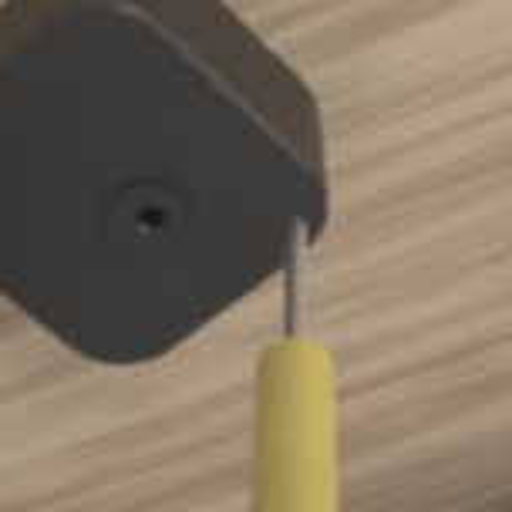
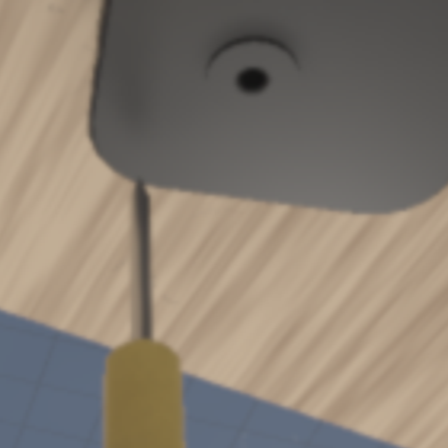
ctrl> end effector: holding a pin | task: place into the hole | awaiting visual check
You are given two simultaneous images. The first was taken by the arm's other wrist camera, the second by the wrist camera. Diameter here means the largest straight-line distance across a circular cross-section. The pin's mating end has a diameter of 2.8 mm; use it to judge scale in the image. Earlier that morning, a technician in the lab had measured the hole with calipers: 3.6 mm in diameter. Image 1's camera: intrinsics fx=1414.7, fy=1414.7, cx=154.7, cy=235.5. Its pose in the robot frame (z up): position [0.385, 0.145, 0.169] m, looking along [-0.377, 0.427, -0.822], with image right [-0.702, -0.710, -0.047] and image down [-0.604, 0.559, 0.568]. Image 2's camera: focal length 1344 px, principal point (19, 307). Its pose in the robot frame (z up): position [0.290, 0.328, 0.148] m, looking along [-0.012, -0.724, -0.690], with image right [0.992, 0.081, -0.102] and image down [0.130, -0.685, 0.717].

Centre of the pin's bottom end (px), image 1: (296, 214)
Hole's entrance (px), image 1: (150, 219)
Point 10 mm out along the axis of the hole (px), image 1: (146, 261)
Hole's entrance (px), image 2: (252, 80)
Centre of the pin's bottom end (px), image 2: (139, 178)
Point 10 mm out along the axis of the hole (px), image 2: (253, 130)
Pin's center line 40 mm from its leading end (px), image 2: (143, 408)
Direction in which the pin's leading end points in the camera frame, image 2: [0.05, -0.72, 0.70]
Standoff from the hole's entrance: 0.2 cm
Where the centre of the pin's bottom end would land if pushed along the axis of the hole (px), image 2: (140, 166)
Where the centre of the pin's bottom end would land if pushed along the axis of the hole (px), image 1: (296, 204)

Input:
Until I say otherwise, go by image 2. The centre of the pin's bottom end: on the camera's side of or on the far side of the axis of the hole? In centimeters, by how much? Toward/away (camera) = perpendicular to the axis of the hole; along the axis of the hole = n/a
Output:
Far side, 1.4 cm

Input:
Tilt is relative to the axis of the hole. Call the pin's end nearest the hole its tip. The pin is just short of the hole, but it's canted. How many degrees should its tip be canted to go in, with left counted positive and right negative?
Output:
-3°

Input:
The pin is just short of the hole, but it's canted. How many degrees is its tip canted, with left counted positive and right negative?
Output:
+3°

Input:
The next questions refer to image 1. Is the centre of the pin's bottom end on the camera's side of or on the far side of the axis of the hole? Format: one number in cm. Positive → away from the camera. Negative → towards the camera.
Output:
-0.3

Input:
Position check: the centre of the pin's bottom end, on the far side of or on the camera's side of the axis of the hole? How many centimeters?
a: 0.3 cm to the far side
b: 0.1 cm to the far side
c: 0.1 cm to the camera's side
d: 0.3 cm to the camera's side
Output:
d
